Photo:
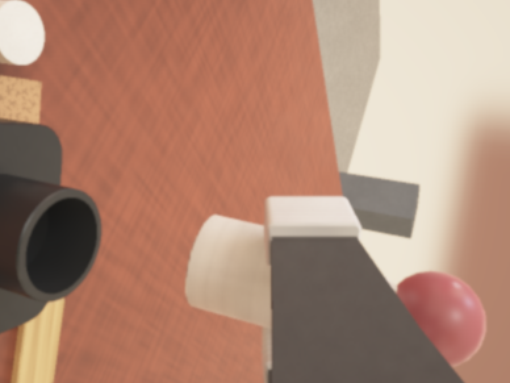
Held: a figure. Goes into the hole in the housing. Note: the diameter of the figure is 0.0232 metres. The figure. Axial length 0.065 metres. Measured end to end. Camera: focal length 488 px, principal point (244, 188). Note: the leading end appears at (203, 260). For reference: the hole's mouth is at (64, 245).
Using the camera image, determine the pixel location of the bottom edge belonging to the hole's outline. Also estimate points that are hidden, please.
(48, 293)
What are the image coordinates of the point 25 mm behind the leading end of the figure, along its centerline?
(301, 284)
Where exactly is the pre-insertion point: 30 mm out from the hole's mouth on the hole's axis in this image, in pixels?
(162, 272)
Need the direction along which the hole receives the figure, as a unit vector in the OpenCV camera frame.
[-0.91, -0.17, 0.37]
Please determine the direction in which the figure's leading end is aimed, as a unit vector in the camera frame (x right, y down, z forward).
[-0.95, -0.20, 0.26]
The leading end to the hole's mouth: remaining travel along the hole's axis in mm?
36.0 mm
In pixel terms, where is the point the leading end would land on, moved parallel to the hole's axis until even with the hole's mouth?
(89, 231)
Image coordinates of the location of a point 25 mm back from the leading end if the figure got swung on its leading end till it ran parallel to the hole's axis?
(299, 284)
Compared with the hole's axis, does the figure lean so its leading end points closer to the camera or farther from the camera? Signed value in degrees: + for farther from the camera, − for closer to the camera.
-7
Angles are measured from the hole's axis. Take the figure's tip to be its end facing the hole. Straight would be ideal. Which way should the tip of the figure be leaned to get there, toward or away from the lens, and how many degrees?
Away from the lens, 7°
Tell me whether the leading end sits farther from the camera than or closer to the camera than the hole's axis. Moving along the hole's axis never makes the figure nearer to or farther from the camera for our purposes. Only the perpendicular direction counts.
farther
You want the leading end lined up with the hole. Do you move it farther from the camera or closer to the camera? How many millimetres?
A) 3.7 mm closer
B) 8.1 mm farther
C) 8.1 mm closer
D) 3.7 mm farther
C
